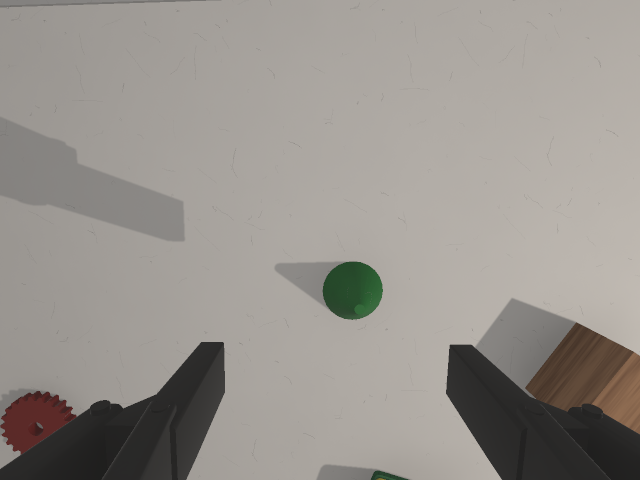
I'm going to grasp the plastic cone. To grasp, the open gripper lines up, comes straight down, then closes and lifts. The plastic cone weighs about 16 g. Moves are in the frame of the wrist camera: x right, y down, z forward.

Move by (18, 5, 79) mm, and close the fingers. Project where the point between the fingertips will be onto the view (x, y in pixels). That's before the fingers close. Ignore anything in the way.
(360, 329)

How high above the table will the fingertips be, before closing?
24 mm

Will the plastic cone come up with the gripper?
No

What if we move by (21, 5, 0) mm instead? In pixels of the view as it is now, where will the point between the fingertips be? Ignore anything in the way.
(390, 380)

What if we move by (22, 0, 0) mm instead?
(393, 368)
